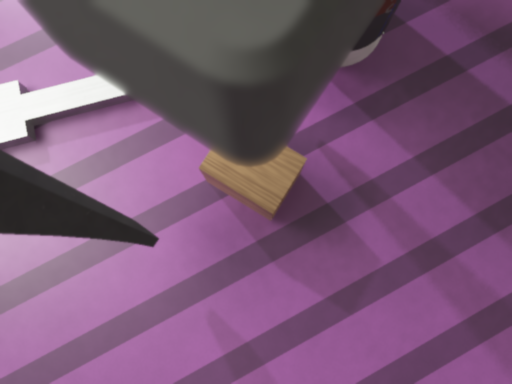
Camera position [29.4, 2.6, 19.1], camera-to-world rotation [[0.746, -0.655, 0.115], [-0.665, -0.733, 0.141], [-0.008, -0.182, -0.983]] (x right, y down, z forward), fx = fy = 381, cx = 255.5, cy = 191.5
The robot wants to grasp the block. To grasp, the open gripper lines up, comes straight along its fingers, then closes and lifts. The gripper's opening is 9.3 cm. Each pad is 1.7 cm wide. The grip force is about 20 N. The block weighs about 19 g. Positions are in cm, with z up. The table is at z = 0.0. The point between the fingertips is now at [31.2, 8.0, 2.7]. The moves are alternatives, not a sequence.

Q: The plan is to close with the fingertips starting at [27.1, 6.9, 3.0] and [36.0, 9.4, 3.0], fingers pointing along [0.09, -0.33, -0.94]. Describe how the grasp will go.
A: The fingers miss it, and close on air.

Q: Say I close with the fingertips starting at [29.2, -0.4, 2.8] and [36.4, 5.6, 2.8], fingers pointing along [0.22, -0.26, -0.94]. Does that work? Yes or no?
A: No
